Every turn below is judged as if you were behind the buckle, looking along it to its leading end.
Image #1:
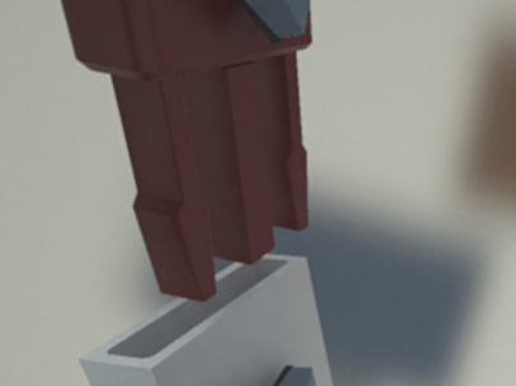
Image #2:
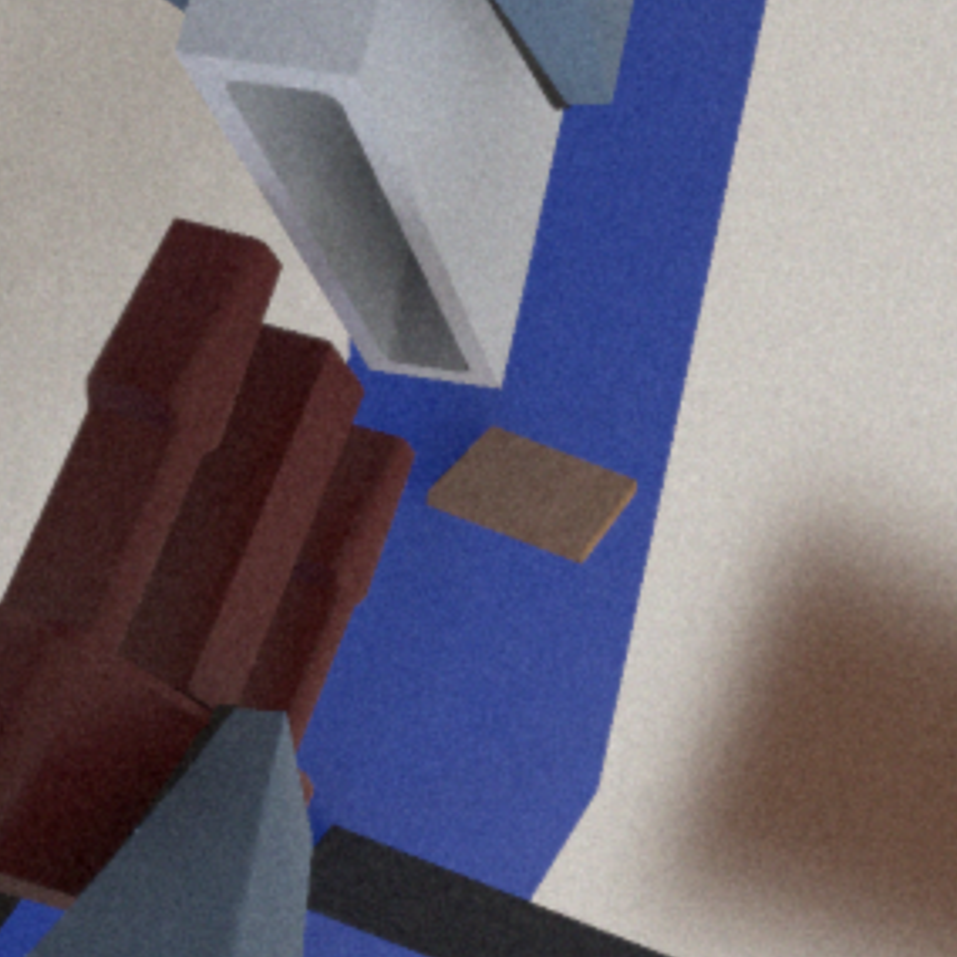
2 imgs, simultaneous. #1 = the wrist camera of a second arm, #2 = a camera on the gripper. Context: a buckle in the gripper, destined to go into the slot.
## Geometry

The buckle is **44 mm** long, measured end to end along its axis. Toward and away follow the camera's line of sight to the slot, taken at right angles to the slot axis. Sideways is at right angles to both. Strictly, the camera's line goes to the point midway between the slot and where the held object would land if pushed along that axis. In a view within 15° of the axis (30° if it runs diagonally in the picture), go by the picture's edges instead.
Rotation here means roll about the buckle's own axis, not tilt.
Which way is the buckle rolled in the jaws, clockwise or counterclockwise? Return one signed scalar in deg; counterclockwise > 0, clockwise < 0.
3
